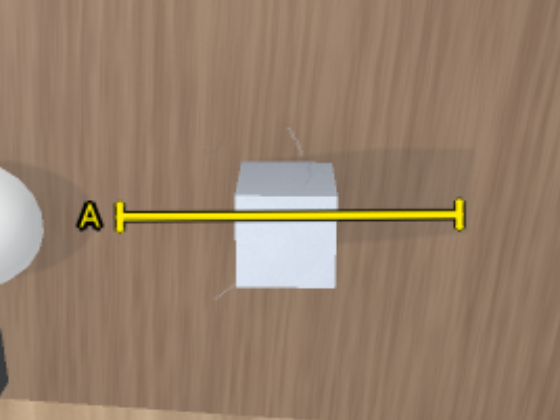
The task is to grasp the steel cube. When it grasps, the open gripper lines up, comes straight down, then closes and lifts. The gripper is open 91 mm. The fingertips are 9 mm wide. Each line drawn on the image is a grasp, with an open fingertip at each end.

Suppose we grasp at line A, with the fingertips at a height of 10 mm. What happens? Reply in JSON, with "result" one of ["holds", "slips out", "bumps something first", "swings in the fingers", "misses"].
{"result": "holds"}
